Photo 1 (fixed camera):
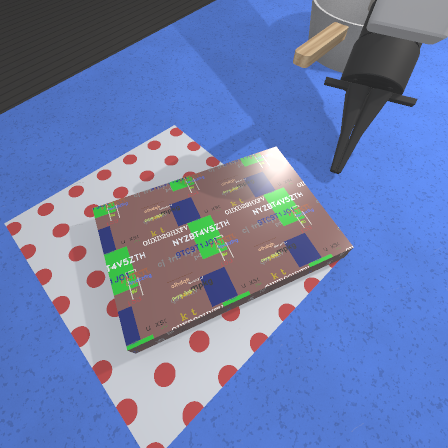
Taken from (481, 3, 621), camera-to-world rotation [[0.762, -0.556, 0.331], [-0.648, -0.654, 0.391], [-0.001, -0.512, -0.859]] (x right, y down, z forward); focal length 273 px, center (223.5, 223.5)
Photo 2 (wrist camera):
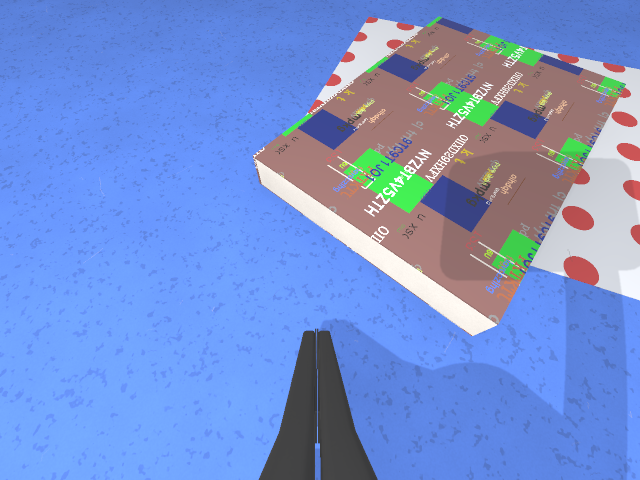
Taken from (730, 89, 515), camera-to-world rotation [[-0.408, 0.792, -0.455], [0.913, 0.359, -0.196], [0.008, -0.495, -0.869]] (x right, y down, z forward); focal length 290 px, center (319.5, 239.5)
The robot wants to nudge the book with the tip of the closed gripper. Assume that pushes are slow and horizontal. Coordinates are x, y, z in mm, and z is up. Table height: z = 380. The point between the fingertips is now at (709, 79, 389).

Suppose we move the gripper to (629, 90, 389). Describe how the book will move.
It slides along with almost no turn.

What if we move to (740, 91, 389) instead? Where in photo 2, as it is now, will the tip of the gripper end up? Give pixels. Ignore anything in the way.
(310, 439)

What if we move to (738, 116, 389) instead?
(377, 467)

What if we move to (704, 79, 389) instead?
(321, 330)
